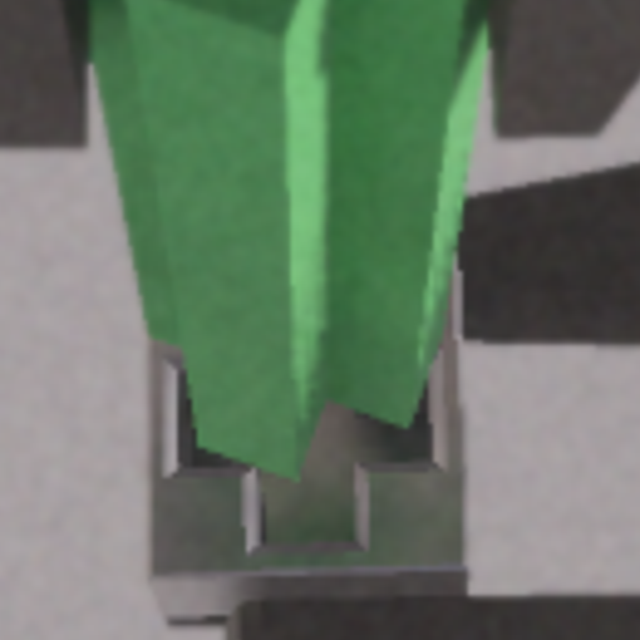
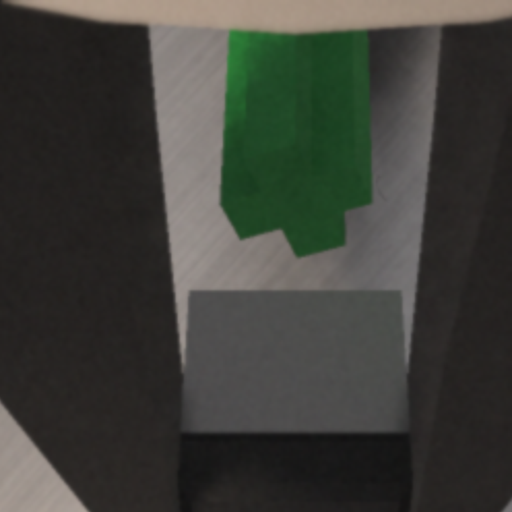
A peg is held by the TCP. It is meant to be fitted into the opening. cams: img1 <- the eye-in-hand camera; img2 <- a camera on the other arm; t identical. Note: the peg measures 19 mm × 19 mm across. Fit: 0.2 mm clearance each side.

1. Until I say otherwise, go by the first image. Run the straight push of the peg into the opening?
Not yet. Twist the peg 21 degrees counterclockwise, as seen from its rear end. Then slide it straight in.
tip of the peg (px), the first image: (295, 334)
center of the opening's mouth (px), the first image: (304, 413)
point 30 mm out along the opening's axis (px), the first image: (294, 327)
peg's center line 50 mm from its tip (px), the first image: (290, 129)
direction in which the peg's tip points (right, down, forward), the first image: [0.00, 0.32, 0.95]
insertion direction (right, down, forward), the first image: [0.02, 0.31, 0.95]
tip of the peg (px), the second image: (296, 203)
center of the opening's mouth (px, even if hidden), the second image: (295, 359)
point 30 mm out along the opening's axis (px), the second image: (295, 189)
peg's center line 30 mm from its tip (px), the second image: (297, 56)
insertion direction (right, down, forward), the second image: [0.00, 0.80, -0.60]
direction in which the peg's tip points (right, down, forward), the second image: [-0.01, 0.82, -0.58]
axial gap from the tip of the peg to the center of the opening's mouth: 27.2 mm
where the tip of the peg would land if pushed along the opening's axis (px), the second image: (296, 359)
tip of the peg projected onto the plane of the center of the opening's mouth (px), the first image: (304, 412)
